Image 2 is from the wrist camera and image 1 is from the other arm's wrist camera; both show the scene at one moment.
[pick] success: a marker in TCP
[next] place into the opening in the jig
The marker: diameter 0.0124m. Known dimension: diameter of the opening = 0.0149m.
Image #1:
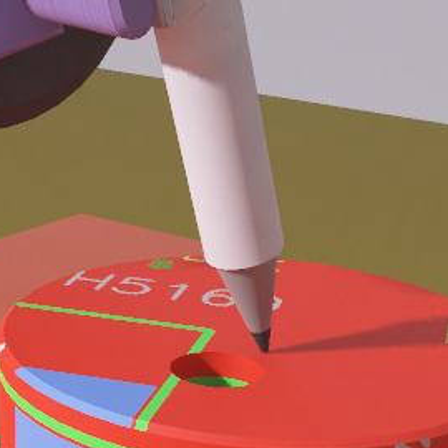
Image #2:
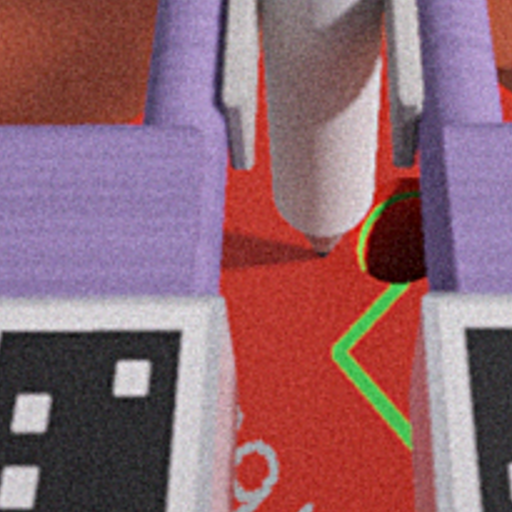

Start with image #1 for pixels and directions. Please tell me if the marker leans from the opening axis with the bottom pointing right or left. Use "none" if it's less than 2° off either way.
right
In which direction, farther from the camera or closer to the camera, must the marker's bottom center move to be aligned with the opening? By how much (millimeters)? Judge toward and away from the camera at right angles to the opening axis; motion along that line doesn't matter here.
closer, 8.5 mm
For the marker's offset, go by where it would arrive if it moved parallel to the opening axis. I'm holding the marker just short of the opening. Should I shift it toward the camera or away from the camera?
I should shift it toward the camera.
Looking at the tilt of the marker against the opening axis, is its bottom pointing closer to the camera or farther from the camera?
farther
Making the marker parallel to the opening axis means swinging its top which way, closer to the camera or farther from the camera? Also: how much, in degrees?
farther, 11°
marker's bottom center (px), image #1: [264, 351]
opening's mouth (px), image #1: [216, 369]
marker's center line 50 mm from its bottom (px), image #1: [203, 44]
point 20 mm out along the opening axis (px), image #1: [224, 244]
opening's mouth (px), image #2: [402, 228]
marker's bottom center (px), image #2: [323, 253]
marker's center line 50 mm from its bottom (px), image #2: [322, 38]
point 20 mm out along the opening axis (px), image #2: [360, 155]
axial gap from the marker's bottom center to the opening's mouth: 0.3 mm
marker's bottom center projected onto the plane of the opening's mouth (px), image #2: [323, 255]
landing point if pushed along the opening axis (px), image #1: [264, 352]
